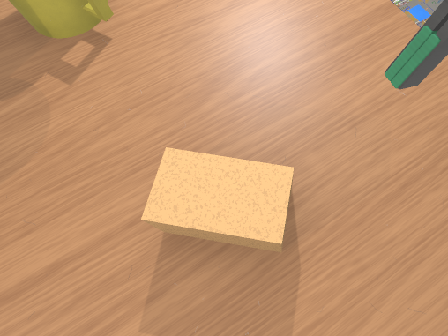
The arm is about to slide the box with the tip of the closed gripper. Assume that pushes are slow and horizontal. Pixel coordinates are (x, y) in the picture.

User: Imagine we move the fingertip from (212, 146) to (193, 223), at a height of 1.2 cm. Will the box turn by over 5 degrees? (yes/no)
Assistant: yes
